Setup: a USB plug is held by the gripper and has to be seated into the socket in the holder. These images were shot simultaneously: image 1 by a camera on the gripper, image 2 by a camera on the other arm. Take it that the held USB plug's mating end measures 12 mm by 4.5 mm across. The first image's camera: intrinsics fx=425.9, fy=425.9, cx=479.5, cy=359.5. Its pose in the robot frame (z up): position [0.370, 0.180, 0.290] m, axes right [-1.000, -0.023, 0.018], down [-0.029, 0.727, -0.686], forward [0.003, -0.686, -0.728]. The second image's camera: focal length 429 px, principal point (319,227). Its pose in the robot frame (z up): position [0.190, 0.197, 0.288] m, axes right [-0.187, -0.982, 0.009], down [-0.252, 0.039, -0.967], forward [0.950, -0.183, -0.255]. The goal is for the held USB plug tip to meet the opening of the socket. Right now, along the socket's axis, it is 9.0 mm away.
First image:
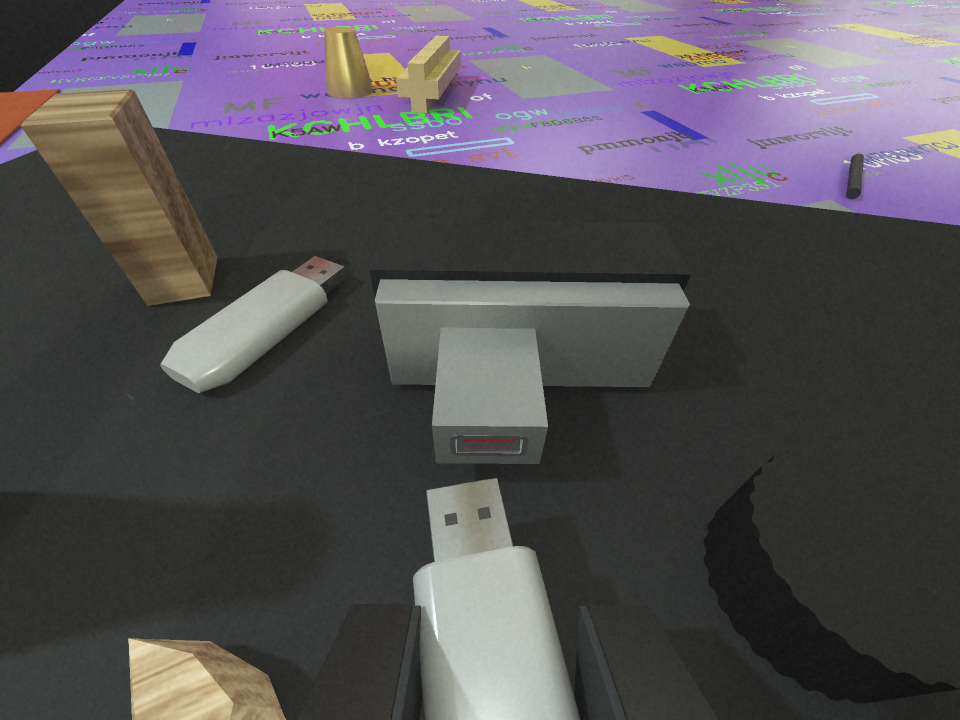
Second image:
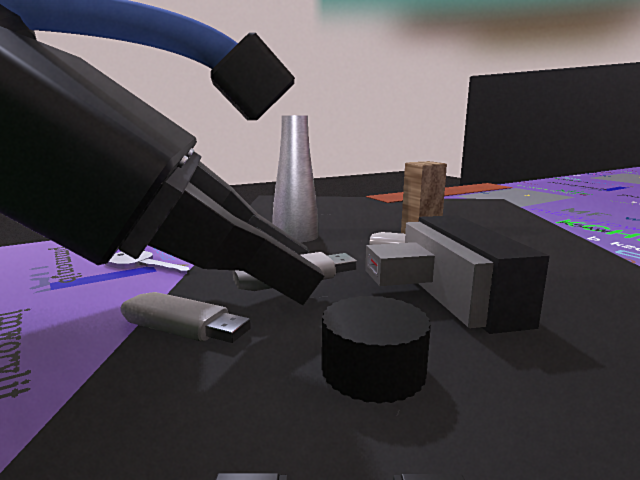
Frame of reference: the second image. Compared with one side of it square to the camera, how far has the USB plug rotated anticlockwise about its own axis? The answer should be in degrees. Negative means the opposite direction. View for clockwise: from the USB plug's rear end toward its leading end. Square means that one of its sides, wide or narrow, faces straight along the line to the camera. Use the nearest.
-22
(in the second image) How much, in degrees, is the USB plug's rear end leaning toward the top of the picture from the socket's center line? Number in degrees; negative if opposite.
-5
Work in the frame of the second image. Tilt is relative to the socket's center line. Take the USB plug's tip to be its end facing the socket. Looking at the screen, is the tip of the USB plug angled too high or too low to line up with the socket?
Too high
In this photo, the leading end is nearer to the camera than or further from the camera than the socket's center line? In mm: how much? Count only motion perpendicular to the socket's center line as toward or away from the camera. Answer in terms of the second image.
further, 4 mm
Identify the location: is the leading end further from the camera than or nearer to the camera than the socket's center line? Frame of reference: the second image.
further
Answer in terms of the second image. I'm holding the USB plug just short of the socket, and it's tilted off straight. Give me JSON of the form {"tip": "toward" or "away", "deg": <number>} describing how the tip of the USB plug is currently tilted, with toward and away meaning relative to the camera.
{"tip": "away", "deg": 10}
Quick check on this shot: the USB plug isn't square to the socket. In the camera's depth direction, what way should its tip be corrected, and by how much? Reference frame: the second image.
Toward the camera, 10°
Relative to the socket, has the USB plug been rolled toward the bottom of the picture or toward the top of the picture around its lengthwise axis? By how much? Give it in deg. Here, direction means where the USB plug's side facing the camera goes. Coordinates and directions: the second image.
0°
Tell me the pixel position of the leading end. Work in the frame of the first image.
(462,488)
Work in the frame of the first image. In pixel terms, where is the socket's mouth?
(488,446)
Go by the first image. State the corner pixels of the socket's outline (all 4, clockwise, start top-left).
(455,438), (523,439), (520,453), (455,452)
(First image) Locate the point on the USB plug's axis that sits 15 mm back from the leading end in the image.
(478,584)
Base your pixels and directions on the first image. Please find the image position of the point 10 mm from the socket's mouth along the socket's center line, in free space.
(489,497)
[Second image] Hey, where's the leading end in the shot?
(351,261)
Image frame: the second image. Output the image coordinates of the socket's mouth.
(372,264)
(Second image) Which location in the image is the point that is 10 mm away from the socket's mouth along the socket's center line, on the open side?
(351,266)
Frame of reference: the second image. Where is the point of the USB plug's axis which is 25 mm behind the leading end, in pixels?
(300,268)
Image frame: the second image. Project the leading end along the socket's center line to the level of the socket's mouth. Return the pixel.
(369,259)
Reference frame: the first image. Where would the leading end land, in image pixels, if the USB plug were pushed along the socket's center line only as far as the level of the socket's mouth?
(463,443)
